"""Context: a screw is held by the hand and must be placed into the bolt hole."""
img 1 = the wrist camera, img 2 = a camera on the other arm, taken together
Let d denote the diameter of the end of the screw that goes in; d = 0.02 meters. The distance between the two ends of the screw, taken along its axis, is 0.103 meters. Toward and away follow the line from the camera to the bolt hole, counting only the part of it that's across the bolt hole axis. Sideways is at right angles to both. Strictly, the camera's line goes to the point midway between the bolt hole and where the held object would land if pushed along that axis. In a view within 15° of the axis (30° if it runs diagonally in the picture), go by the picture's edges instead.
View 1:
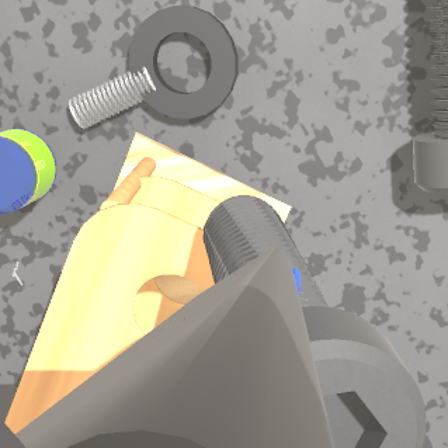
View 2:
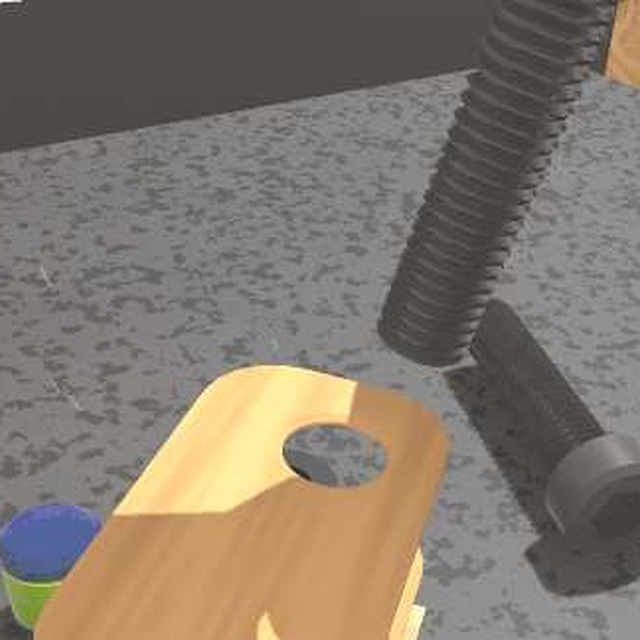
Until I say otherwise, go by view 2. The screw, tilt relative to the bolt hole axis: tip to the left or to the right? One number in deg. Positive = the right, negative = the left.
-10.6
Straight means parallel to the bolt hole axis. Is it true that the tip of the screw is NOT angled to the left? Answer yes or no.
no
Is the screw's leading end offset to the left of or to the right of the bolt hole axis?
Right
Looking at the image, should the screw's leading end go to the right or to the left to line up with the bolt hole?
Left
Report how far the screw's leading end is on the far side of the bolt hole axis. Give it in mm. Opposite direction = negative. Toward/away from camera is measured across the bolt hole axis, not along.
28.5
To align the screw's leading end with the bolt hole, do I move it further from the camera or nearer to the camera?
Nearer
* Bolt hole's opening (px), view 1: (170, 311)
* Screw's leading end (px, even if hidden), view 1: (243, 233)
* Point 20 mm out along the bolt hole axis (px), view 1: (159, 339)
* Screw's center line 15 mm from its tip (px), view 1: (250, 252)
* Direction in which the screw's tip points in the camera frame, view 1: [-0.18, -0.42, 0.89]
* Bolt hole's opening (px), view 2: (335, 449)
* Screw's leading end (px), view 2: (420, 340)
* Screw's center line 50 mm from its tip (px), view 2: (514, 109)
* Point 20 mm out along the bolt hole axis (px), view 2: (346, 361)
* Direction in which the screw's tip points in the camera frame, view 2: [-0.33, 0.72, 0.61]
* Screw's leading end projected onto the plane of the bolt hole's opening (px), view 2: (413, 379)
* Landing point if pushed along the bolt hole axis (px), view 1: (245, 223)
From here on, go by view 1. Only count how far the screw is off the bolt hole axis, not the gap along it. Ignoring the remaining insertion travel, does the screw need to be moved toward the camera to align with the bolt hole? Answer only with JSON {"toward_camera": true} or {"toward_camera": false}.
{"toward_camera": false}
